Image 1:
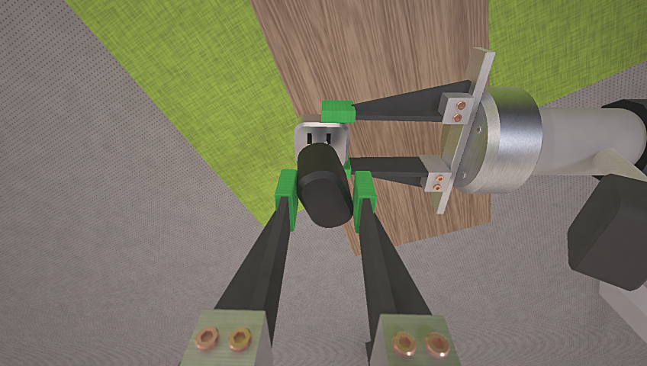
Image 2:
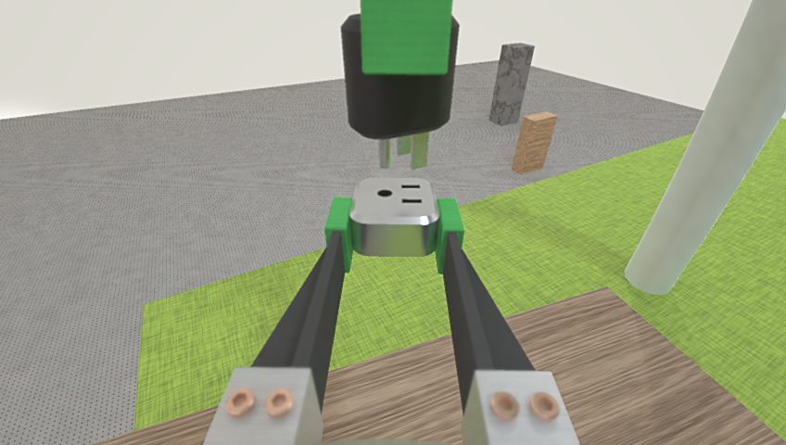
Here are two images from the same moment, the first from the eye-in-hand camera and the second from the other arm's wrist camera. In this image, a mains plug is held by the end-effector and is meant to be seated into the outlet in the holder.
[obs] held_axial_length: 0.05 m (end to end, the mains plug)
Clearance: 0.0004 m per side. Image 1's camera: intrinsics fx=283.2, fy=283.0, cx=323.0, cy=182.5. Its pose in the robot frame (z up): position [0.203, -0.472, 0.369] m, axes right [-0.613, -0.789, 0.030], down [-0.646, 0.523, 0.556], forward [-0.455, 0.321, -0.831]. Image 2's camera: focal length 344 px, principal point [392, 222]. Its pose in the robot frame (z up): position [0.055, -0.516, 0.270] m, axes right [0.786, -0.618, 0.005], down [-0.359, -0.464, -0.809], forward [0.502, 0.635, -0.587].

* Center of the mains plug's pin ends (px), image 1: [321, 155]
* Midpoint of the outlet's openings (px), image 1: [318, 145]
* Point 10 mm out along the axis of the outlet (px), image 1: [318, 152]
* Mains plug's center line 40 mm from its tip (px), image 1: [325, 192]
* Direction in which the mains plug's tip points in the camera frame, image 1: [-0.06, -0.56, 0.83]
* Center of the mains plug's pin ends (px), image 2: [399, 163]
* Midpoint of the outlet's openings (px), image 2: [398, 193]
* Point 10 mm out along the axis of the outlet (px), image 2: [399, 171]
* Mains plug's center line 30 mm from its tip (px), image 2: [400, 83]
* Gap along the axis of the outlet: 0.0142 m
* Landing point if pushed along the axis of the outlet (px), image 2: [398, 195]
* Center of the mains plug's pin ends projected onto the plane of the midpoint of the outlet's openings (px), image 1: [321, 145]
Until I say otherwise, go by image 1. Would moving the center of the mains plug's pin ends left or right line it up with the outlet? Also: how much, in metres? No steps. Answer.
Left, 0.0019 m
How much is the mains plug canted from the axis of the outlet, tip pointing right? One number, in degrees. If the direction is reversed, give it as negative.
-4.6
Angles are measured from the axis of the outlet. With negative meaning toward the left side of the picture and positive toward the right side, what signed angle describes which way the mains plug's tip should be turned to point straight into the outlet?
+4.6°
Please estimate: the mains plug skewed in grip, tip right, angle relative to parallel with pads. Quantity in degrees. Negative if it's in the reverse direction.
-4.6
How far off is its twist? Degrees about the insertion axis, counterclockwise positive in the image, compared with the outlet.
+23.8
